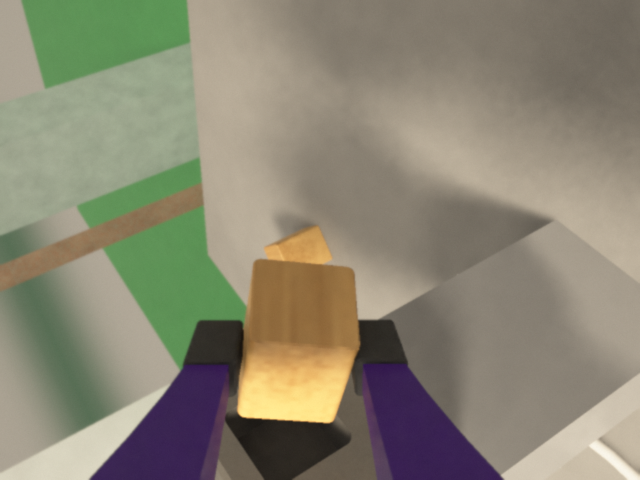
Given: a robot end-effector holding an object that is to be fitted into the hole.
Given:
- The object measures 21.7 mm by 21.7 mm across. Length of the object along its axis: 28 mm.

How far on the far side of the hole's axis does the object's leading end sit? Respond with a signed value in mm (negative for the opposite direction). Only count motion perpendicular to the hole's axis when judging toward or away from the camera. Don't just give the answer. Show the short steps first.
Leading end at (286, 378), hole at (287, 427)
Gap along the axis ≈ 13.4 mm
Pushed straight in, it lands at (287, 409)
Its miss has a component of 17.6 px further from the camera
Scale that way ≈ 3.7 px/mm
Offset = 17.6 / 3.7 = 4.8 mm
Final answer: +4.8
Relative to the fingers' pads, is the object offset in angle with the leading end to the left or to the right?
Left
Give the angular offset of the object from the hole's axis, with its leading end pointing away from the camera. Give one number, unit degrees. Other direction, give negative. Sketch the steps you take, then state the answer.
Leading end at (286, 378)
20 mm back along its center line: (299, 326)
If it were straight, that would be at (286, 324)
The difference has a component of 0.9 px nearer to the camera
At about 3.81 px/mm, that's 0.9 / 3.81 = 0.2 mm
Its back end leans asin(0.2 / 20) = 1° that way, so its leading end points further from the camera
Final answer: +1
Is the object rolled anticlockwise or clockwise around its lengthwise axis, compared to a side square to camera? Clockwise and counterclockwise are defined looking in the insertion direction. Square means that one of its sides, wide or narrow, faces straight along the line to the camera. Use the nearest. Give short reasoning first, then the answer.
Across its leading end, its midline runs from (239, 375) to (333, 381)
Square to the camera, that would run from (240, 367) to (332, 389)
So it's rolled about 11° anticlockwise
Final answer: Anticlockwise
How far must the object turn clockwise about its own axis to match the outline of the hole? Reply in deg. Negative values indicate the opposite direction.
-33
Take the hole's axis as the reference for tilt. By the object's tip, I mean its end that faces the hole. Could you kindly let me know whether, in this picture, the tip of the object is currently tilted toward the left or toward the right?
The tip is tilted toward the left.
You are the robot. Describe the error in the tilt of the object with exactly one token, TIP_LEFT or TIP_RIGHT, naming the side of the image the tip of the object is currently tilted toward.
TIP_LEFT
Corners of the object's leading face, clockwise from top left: (242, 336), (331, 343), (335, 423), (236, 417)
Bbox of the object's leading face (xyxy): [236, 336, 335, 423]
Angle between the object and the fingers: 59°
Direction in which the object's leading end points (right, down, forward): [-0.16, 0.69, 0.71]
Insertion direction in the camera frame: [-0.02, 0.70, 0.71]
